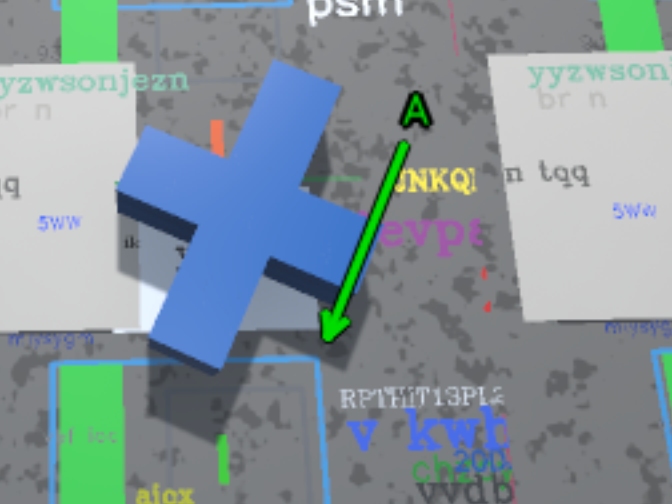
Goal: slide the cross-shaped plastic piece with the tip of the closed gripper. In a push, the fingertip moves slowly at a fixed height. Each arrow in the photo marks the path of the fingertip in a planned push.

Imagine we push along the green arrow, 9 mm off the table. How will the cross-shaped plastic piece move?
It slides, and turns clockwise by about 45° (seen from above).

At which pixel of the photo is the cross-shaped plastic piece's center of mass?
(243, 218)

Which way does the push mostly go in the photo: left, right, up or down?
down
